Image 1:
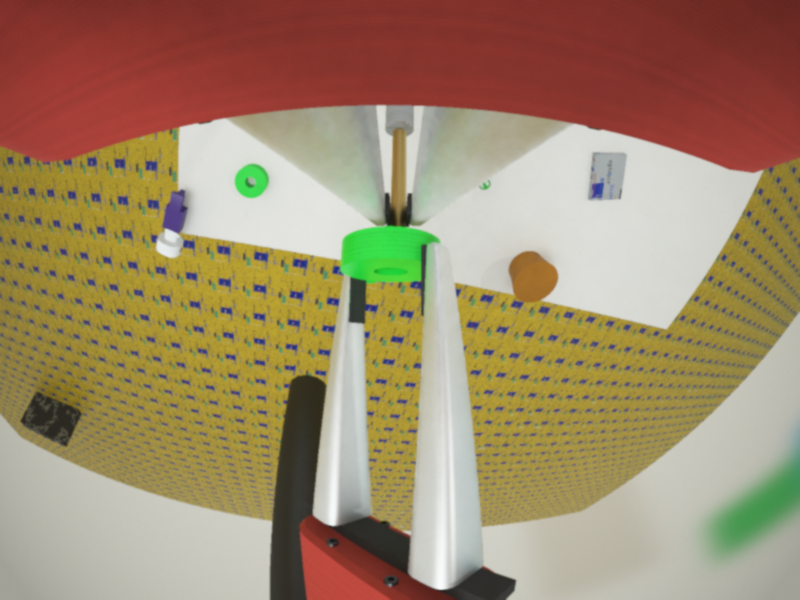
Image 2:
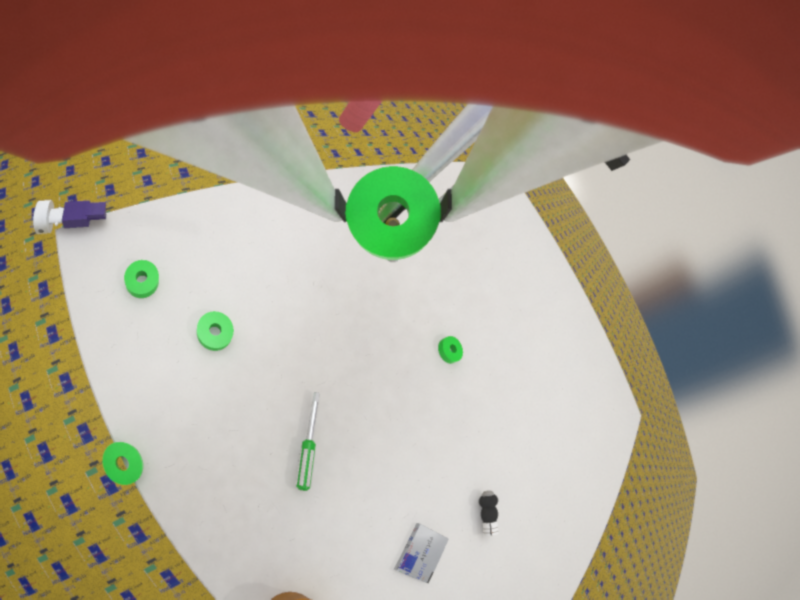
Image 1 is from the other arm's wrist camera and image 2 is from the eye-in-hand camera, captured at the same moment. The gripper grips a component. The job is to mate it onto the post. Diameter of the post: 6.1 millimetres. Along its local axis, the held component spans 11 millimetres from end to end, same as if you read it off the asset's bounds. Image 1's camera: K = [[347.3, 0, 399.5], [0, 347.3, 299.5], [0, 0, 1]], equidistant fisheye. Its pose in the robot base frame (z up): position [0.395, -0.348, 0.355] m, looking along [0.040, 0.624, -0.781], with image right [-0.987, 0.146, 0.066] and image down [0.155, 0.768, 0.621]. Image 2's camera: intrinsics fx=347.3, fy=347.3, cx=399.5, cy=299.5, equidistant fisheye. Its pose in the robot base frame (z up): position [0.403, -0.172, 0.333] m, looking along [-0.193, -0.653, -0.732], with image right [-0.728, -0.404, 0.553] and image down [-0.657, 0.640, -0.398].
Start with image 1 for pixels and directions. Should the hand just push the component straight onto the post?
Not yet. Shift the component 2.4 mm right and 2.3 mm to the far side. Then guide it straight on.
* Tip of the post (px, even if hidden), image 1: (397, 245)
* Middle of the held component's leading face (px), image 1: (391, 243)
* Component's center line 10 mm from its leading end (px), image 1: (390, 269)
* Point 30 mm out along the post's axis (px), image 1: (396, 324)
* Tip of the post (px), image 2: (392, 224)
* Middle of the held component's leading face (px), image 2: (393, 216)
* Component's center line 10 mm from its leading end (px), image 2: (393, 210)
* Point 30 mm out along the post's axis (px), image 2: (392, 207)
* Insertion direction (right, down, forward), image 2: [-0.02, -0.03, 1.00]
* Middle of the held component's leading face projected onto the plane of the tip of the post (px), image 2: (393, 216)
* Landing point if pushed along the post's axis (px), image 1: (391, 243)
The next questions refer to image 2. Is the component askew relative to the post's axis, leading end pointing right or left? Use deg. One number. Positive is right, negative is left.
0
